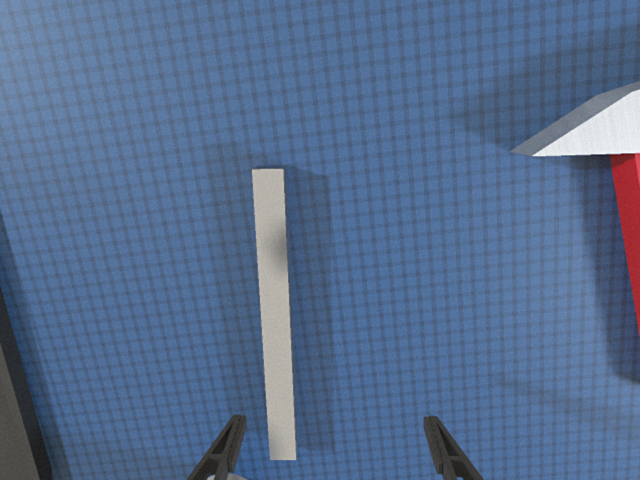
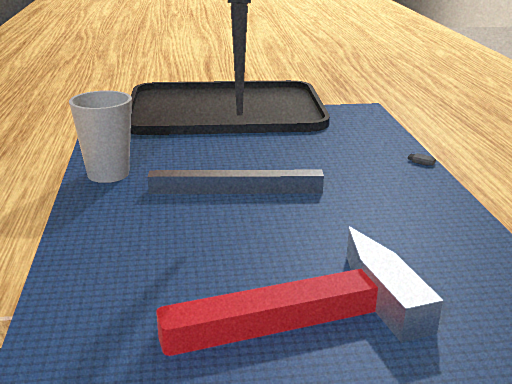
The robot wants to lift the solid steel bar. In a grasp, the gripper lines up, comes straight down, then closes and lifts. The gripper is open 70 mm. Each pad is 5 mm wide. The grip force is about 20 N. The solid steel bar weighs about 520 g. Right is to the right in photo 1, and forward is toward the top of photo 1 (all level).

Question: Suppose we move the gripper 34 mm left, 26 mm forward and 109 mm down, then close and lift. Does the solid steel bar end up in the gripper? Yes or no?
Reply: Yes

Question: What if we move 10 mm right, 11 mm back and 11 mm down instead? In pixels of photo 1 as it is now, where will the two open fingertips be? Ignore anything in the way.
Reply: (276, 425) and (441, 426)

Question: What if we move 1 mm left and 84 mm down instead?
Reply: (272, 326) and (393, 325)

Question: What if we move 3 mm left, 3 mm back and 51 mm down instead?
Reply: (260, 360) and (398, 361)

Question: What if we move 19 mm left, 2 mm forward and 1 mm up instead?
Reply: (198, 417) and (375, 418)

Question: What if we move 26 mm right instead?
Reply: (312, 421) and (490, 422)
